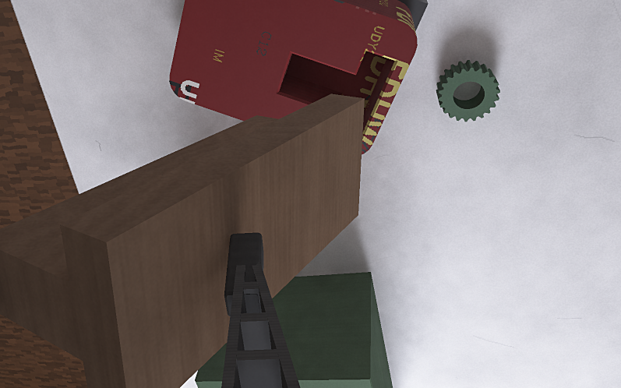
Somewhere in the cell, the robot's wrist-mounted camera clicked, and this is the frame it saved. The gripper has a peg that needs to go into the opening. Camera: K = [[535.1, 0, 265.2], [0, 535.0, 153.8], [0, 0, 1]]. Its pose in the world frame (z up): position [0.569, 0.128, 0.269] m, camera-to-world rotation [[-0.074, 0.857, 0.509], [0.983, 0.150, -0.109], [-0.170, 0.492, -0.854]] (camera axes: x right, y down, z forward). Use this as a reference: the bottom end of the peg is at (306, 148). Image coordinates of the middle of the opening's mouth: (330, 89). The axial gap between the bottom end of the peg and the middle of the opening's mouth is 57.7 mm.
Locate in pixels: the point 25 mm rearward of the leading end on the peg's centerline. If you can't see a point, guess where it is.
(267, 172)
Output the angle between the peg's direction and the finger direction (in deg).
33.9°
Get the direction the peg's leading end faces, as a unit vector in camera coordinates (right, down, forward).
[0.54, -0.30, 0.78]
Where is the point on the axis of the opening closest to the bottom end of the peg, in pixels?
(319, 153)
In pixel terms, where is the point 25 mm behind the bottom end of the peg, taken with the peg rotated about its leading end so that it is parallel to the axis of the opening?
(297, 187)
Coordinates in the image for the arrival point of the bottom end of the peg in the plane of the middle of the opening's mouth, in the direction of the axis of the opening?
(320, 84)
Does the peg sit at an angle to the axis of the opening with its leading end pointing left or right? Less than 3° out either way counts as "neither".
Right
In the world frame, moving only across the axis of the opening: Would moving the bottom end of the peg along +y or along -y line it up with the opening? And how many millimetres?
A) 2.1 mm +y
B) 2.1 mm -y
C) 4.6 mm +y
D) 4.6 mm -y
C
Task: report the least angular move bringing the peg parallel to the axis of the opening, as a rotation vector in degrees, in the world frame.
[-24, 6, 0]
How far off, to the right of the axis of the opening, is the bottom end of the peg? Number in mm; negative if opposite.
-4.7
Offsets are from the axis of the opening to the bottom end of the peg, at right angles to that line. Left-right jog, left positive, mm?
-4.7 mm
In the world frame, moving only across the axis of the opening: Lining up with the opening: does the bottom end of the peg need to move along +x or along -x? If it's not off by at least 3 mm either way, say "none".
none
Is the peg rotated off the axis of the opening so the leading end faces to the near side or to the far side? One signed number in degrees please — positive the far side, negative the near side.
+5.0
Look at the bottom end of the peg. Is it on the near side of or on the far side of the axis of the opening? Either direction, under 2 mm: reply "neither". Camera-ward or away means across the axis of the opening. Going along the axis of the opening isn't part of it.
neither
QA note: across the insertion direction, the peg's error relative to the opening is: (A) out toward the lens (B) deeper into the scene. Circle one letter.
A
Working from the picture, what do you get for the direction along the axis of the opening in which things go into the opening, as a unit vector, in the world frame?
[0.00, 0.00, -1.00]
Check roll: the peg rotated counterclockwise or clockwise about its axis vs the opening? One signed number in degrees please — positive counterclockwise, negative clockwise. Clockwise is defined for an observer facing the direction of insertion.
+20.5
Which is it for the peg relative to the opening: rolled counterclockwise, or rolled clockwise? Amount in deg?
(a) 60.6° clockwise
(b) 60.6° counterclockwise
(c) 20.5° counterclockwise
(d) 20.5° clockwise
c
